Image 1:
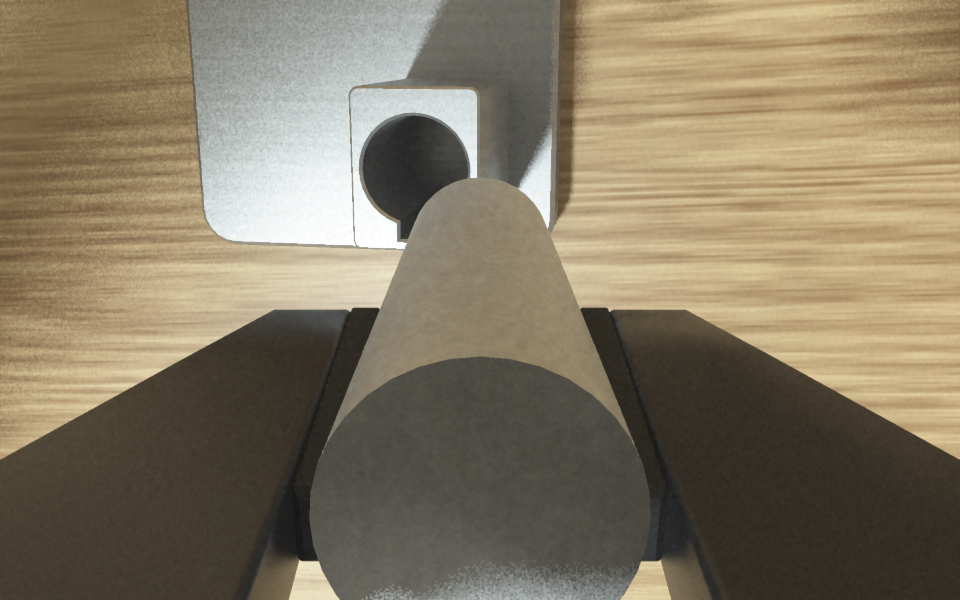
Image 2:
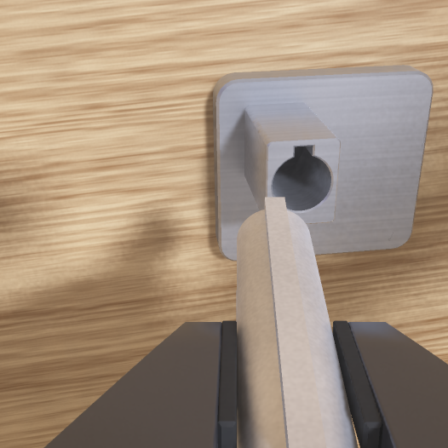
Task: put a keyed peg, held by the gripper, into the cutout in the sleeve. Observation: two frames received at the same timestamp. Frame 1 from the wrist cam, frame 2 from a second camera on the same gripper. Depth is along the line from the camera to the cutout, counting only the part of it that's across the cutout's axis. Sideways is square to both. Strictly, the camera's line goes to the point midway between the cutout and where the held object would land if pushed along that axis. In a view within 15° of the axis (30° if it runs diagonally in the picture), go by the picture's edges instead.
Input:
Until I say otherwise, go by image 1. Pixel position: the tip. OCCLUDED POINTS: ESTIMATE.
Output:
(480, 246)
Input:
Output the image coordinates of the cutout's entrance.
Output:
(414, 170)
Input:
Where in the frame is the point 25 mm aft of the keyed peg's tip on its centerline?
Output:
(480, 301)
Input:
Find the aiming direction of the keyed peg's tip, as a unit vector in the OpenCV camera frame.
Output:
[0.00, -0.25, 0.97]
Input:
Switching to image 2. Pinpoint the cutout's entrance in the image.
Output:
(302, 184)
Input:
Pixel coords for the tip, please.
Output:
(273, 241)
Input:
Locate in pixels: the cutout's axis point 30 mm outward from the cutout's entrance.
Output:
(334, 234)
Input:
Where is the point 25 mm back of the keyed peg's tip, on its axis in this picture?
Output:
(281, 310)
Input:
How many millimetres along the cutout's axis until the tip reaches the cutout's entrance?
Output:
37 mm
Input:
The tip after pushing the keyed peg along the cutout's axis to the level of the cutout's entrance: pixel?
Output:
(245, 176)
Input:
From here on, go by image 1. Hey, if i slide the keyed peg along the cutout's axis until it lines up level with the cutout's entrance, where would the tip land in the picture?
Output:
(516, 196)
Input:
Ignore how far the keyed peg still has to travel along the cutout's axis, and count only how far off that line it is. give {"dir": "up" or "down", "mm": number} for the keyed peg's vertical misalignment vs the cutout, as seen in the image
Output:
{"dir": "down", "mm": 4}
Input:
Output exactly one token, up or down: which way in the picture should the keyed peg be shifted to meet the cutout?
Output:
up
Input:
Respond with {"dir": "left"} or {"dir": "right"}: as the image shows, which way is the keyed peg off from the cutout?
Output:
{"dir": "right"}
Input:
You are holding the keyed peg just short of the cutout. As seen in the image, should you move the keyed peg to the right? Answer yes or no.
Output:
No
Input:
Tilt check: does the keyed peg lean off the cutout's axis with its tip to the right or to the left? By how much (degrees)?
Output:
Left, 8.7°
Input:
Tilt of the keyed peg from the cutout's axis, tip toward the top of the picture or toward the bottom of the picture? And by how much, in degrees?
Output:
Down, 0.8°
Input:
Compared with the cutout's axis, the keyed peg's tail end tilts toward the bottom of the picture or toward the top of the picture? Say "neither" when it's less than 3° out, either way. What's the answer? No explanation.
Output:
neither
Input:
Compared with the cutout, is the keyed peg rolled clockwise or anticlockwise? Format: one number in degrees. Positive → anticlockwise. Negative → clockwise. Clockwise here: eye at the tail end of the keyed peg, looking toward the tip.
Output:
+0.2
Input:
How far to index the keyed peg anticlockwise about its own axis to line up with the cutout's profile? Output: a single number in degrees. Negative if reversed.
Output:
-0.2
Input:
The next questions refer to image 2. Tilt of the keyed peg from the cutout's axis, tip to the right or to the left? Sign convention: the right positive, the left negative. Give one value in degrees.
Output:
+8.2
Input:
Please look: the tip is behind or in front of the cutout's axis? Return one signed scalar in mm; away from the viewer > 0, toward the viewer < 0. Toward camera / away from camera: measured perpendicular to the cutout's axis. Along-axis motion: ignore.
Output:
-11
